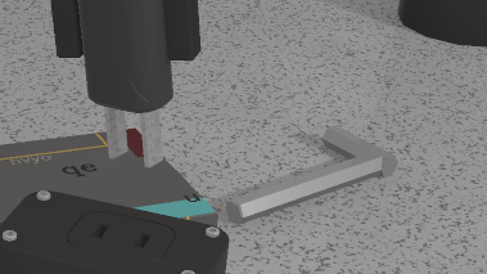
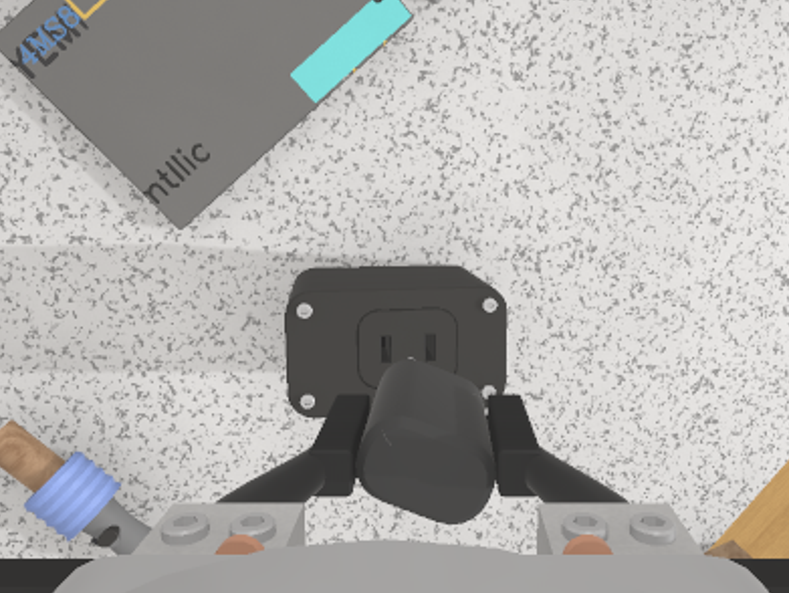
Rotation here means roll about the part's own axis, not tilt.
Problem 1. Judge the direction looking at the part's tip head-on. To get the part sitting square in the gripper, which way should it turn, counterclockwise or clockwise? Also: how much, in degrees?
Clockwise, 22°

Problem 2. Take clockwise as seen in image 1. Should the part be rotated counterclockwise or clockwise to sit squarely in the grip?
Counterclockwise

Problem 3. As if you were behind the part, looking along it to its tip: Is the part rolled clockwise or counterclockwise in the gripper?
Clockwise

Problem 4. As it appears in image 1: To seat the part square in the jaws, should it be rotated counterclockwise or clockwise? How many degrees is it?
Counterclockwise, 22°
